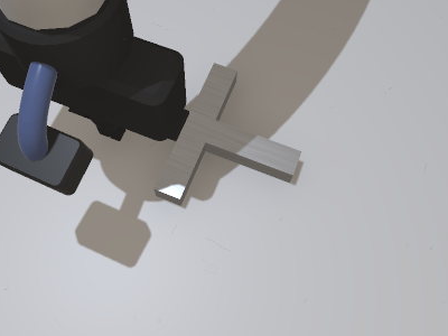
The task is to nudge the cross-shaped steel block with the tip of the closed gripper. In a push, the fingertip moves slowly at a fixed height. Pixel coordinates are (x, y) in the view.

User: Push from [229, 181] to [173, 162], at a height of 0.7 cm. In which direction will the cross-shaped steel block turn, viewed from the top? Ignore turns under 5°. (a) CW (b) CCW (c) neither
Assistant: a

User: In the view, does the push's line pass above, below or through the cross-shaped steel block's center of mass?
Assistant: Below it

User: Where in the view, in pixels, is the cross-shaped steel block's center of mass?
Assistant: [198, 131]

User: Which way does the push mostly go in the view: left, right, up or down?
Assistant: left
